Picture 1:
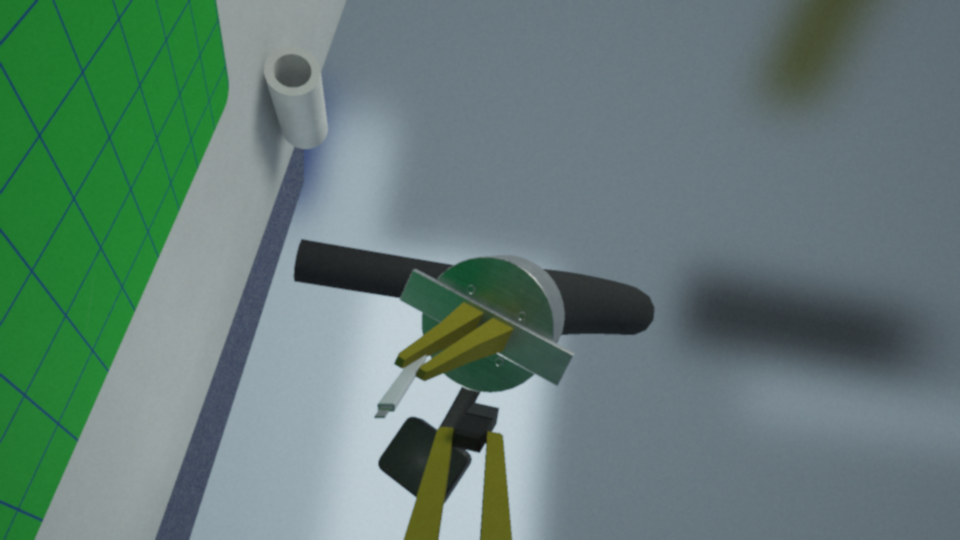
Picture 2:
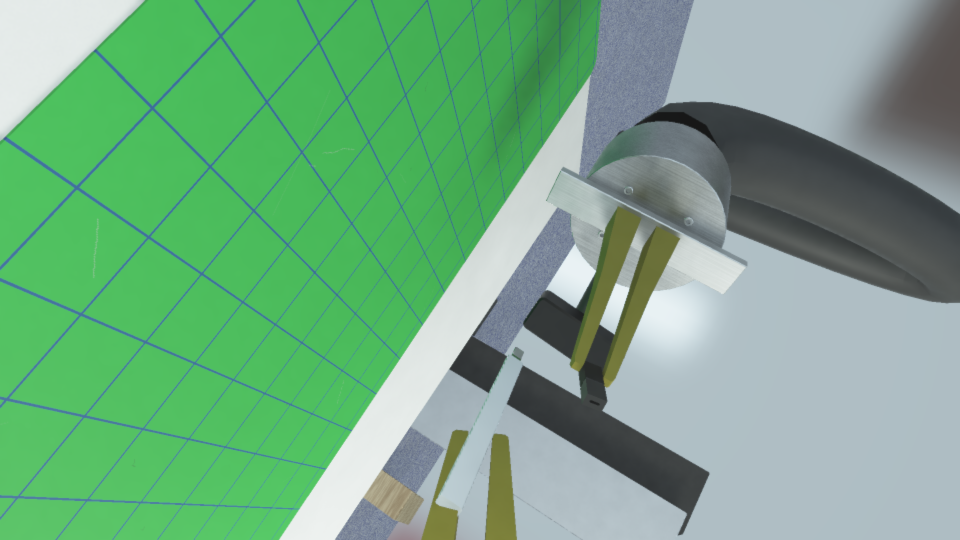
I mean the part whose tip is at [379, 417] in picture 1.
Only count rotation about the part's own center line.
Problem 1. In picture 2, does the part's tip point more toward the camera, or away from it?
Away

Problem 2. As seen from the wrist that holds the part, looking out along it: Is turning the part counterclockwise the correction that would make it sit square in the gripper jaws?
Yes

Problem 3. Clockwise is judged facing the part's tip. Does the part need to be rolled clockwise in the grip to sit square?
Yes

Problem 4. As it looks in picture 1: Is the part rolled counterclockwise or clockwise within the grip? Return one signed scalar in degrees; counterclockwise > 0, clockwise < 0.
26
